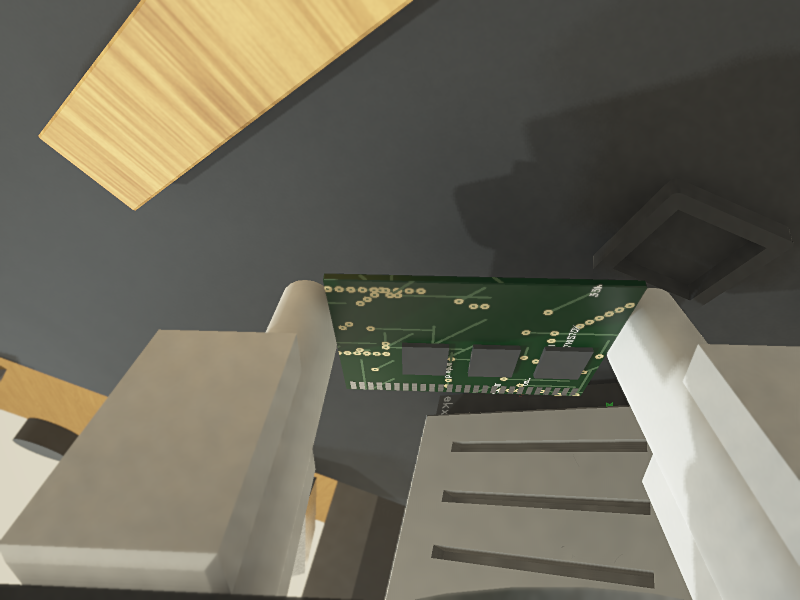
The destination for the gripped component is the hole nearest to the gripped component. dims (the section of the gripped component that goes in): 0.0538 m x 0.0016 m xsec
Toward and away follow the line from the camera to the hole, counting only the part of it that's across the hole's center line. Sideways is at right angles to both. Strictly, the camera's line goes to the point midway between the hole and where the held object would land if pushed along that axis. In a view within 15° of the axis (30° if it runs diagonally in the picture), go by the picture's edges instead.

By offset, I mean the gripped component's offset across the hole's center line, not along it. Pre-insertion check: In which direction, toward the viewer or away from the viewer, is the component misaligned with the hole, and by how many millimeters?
Toward the viewer, 1 mm

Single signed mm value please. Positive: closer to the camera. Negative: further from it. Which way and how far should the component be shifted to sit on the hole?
-1

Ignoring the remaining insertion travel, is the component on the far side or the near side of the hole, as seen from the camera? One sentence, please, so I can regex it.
It is on the near side.

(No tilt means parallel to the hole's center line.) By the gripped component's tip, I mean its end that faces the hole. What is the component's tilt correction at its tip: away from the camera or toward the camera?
The tip needs 24° toward the camera.

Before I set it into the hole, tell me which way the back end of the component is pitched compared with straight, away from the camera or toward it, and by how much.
Toward the camera by 24°

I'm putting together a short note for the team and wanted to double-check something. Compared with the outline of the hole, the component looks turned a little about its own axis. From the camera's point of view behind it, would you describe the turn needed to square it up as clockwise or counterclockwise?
Clockwise

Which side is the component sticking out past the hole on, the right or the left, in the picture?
left

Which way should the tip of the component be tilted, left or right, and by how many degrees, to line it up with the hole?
Right, 22 degrees

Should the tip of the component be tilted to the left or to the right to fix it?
The tip should be tilted to the right.
